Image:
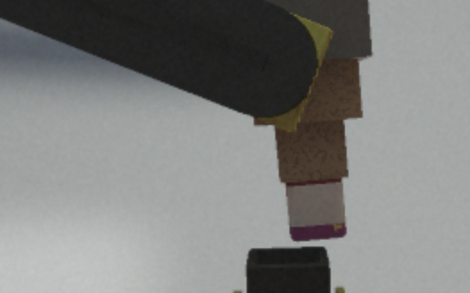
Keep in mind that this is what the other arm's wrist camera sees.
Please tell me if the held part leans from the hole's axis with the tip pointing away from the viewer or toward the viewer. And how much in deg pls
Toward, 3°
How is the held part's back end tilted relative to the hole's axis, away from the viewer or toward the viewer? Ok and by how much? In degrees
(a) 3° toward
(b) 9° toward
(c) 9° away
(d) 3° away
d
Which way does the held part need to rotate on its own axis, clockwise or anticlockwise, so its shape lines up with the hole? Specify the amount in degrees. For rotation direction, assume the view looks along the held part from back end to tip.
Clockwise, 2°
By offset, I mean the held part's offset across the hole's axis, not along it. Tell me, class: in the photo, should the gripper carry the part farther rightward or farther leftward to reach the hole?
It should carry it farther leftward.
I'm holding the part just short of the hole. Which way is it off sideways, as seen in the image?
Right.
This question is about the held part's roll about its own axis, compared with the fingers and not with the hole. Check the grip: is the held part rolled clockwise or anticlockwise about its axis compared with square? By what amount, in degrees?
Anticlockwise, 17°
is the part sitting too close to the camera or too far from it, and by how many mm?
too far from the camera, 8.3 mm
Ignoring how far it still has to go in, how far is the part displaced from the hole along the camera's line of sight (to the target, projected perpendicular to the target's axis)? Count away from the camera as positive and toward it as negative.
+8.3 mm
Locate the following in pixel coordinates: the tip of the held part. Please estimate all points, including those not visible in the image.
(318, 235)
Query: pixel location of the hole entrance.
(287, 255)
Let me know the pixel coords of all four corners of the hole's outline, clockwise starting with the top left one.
(255, 249), (319, 247), (322, 262), (253, 264)
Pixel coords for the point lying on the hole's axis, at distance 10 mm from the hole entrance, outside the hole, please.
(286, 204)
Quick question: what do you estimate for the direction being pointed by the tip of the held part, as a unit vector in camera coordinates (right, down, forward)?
[0.07, 0.98, 0.21]
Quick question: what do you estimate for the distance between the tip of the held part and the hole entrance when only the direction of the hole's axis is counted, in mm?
2.0 mm
